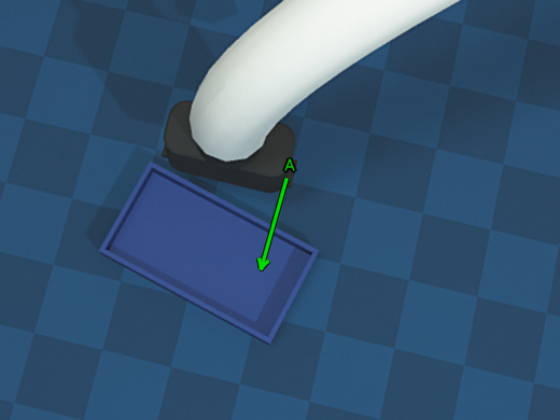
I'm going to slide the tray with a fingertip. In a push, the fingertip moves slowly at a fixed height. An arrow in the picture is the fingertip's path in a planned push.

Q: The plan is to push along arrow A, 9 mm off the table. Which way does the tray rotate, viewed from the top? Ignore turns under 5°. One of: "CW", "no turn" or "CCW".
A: CW
